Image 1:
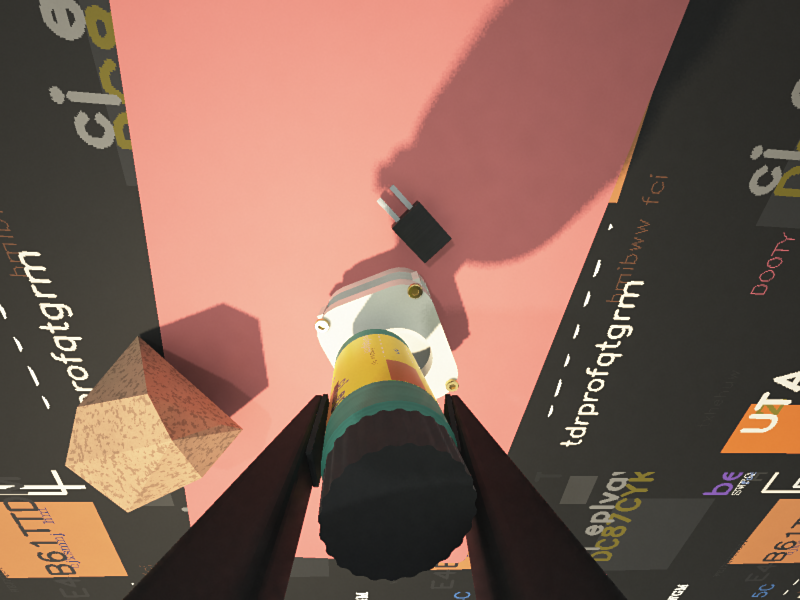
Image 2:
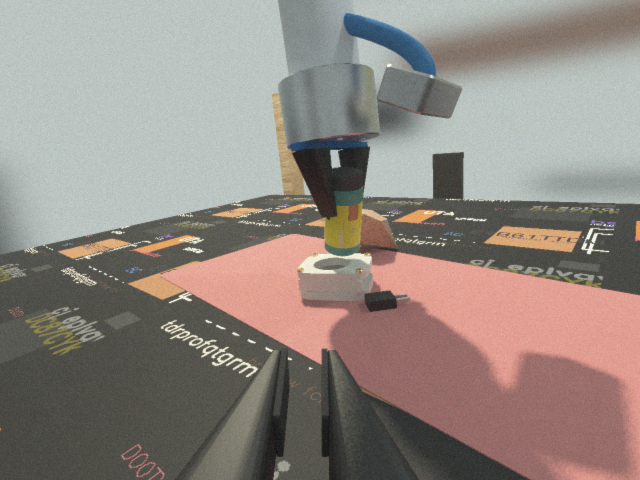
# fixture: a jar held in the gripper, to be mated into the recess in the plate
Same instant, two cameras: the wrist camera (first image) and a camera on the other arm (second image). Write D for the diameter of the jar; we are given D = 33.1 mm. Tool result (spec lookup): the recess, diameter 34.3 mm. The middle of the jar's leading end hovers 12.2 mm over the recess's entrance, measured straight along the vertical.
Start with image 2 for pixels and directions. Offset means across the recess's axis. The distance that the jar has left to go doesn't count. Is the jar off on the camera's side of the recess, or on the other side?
the other side

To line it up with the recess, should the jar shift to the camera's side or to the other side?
the camera's side

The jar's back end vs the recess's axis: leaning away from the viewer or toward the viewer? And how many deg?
12° toward

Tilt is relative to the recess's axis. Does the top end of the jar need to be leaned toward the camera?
No

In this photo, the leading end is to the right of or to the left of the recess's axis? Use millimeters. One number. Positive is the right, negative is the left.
11.0

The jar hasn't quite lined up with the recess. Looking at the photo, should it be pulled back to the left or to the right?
It should be pulled back to the left.
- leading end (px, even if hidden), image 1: (374, 364)
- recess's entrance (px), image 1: (397, 359)
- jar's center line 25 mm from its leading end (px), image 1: (379, 392)
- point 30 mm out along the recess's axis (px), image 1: (400, 404)
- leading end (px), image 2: (342, 248)
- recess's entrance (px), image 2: (331, 263)
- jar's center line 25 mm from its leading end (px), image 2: (342, 224)
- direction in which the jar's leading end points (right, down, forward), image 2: [0.00, 0.89, 0.45]
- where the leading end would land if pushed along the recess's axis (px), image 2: (343, 260)
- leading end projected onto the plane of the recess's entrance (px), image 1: (375, 349)

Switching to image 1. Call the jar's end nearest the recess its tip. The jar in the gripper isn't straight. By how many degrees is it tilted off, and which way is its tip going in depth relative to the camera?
11°, tip away from the camera

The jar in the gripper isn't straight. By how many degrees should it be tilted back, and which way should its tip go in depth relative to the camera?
11°, tip toward the camera
